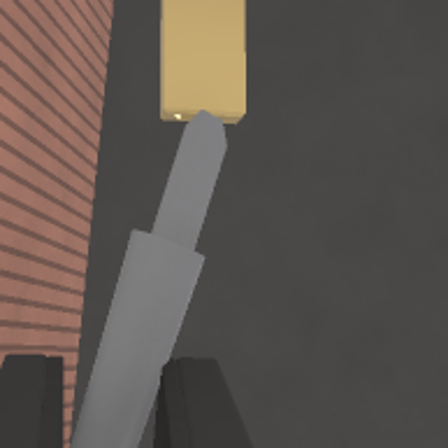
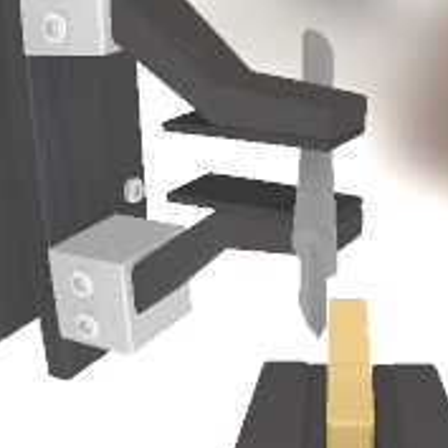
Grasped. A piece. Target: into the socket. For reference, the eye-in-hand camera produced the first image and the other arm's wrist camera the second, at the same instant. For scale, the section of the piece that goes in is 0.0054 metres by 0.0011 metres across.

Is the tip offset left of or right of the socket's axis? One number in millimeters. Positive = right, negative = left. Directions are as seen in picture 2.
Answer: -3.6

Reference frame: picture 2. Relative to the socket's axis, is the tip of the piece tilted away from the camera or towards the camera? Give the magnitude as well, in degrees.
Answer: 16° away

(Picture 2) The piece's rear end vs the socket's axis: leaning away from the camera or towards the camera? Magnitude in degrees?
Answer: 16° towards

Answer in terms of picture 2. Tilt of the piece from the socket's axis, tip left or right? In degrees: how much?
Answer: 1° right

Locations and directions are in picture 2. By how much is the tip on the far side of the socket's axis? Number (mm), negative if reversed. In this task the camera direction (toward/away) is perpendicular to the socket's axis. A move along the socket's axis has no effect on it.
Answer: 0.4

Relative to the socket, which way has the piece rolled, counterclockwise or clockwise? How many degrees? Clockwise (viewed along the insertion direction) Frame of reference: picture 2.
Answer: 30° clockwise
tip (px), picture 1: [210, 114]
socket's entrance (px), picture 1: [201, 118]
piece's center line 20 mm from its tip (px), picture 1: [150, 303]
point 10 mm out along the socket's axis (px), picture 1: [200, 211]
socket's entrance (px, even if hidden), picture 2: [346, 330]
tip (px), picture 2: [314, 330]
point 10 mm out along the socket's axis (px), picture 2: [345, 292]
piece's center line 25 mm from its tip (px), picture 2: [316, 203]
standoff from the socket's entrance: 0.5 mm
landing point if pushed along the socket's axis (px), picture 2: [314, 332]
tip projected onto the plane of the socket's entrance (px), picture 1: [210, 110]
